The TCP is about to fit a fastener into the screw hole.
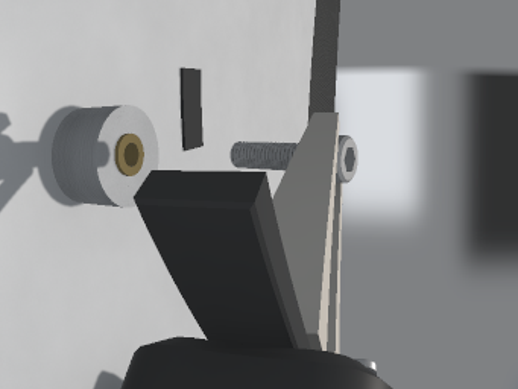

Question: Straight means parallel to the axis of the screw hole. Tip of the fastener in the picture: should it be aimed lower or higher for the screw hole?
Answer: lower
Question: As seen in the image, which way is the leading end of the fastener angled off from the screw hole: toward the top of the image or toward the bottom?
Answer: top
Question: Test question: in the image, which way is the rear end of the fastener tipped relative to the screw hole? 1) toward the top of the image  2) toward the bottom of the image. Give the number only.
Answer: 2
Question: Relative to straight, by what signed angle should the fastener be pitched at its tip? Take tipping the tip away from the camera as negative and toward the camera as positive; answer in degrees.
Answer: +13°
